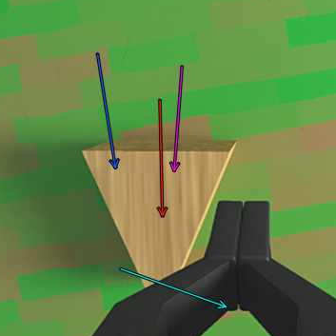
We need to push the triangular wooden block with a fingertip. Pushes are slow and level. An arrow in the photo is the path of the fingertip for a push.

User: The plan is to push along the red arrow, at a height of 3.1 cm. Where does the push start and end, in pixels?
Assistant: From [159, 100] to [162, 215]

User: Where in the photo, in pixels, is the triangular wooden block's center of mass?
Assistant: [167, 197]

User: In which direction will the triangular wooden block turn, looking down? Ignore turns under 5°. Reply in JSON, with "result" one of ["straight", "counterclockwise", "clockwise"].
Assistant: {"result": "straight"}
